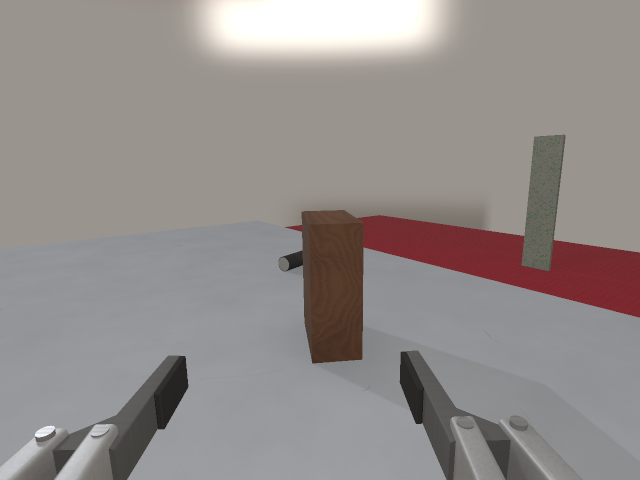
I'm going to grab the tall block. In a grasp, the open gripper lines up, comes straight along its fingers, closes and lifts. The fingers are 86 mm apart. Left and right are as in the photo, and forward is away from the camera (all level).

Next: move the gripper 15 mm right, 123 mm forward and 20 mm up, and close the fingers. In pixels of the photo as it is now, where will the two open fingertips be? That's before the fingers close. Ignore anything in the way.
(266, 251) and (385, 249)

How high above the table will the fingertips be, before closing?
66 mm

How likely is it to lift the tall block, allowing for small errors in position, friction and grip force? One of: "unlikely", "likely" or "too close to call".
likely

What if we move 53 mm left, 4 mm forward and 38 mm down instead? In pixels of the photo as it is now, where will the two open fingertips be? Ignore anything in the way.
(77, 446) and (274, 441)

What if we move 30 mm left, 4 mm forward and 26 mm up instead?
(111, 307) and (326, 303)

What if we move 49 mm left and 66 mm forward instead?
(142, 309) and (290, 306)

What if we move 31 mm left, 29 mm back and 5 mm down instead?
(64, 435) and (325, 429)
